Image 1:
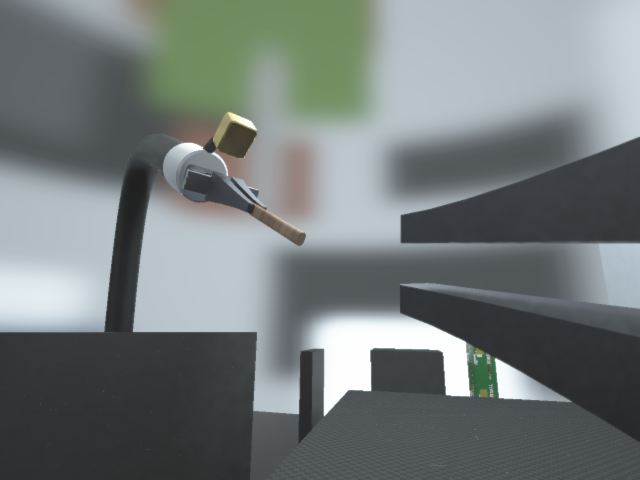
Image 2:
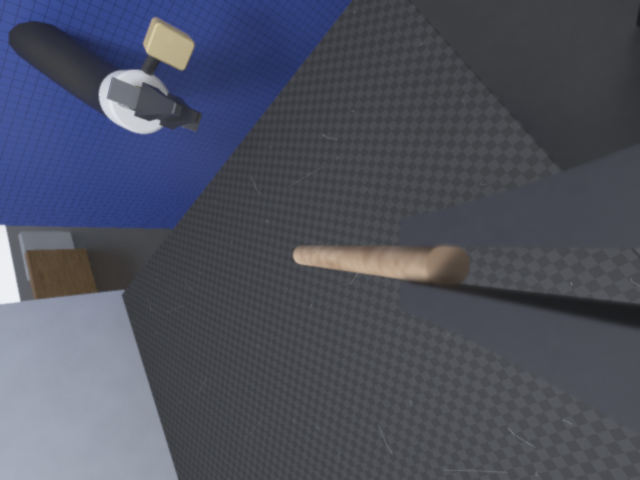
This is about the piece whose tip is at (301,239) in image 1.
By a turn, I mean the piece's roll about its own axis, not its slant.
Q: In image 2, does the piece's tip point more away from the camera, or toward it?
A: away

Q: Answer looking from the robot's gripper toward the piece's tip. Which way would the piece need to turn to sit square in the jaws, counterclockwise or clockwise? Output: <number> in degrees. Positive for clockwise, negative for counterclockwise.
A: 0

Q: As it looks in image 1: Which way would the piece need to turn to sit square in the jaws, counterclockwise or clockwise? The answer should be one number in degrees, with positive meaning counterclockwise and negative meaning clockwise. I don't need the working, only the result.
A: 0
